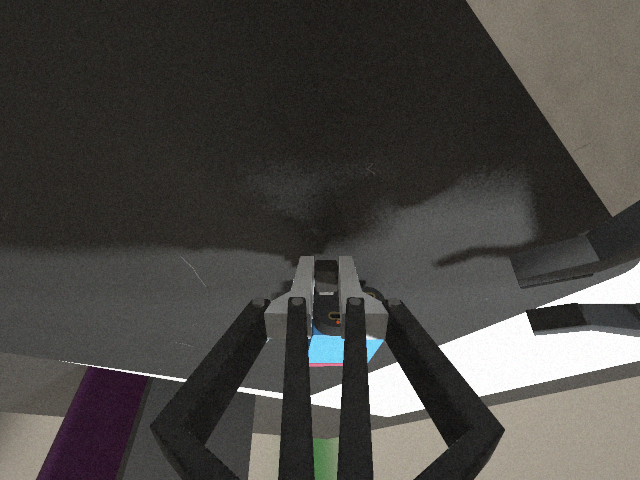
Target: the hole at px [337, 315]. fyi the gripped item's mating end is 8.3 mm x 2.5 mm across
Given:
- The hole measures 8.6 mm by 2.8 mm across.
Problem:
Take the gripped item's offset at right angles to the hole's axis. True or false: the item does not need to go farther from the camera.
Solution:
True
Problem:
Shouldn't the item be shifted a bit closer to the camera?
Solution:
Yes
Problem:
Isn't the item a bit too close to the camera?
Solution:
No
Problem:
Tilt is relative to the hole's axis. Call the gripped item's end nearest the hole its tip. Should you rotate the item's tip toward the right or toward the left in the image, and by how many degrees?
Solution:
Toward the left, 8°
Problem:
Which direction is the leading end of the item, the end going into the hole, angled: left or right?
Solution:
right
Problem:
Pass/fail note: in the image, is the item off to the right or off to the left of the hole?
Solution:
Off to the left
